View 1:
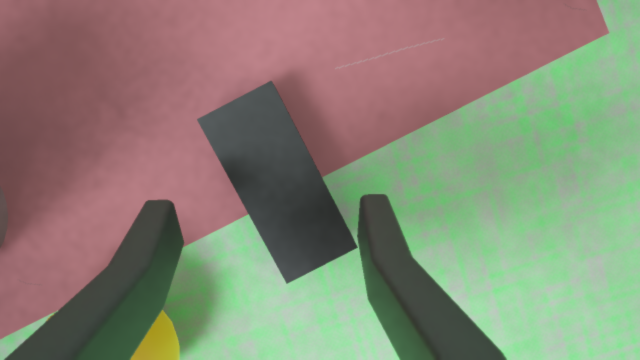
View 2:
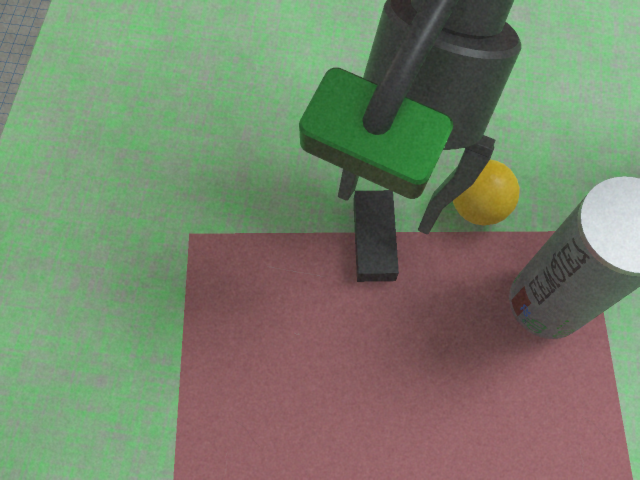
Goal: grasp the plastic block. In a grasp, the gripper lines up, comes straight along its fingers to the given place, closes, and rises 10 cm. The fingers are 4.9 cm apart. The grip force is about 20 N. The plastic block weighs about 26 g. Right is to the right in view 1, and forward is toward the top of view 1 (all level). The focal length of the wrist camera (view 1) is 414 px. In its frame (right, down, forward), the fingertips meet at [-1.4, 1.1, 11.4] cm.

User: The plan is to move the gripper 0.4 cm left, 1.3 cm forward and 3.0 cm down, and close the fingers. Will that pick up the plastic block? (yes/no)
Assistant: yes

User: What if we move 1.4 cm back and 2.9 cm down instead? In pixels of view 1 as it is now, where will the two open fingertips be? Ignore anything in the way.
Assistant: [205, 246] and [347, 241]

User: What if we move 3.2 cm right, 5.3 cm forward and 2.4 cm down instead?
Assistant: [297, 44] and [448, 42]
